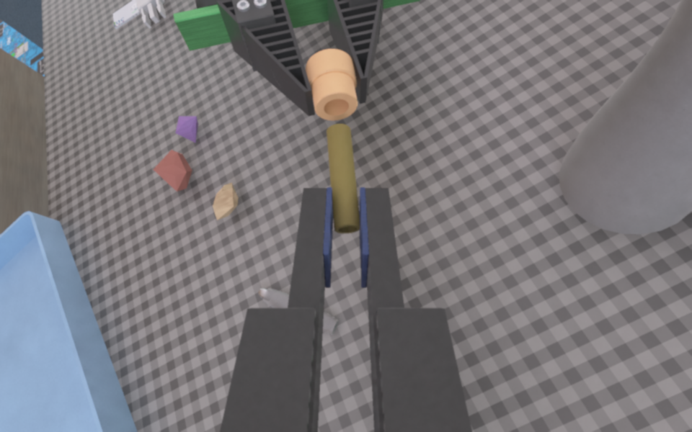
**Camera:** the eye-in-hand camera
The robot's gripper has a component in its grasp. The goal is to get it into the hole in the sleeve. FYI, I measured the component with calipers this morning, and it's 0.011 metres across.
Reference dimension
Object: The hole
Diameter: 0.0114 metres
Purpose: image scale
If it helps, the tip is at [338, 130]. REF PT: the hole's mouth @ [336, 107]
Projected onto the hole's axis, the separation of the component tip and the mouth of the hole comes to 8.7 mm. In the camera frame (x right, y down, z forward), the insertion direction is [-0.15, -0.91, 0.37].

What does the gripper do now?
Swing the component's back end 4° right, pivoting on its tip. Shift the component 1 mm right and 5 mm to the near side. Then slide it straight in.

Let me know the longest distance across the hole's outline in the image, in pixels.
25 px

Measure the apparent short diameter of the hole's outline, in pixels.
16 px

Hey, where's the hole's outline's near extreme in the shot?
[335, 99]

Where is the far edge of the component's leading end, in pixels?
[339, 137]

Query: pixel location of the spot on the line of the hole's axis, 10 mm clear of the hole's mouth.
[339, 125]

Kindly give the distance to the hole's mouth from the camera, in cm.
17.6 cm

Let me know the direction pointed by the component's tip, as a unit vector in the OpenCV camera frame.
[-0.08, -0.93, 0.36]

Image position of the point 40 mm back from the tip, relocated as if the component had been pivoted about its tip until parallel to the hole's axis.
[352, 210]

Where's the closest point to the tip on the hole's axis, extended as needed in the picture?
[339, 123]

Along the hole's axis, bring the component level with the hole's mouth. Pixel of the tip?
[335, 115]
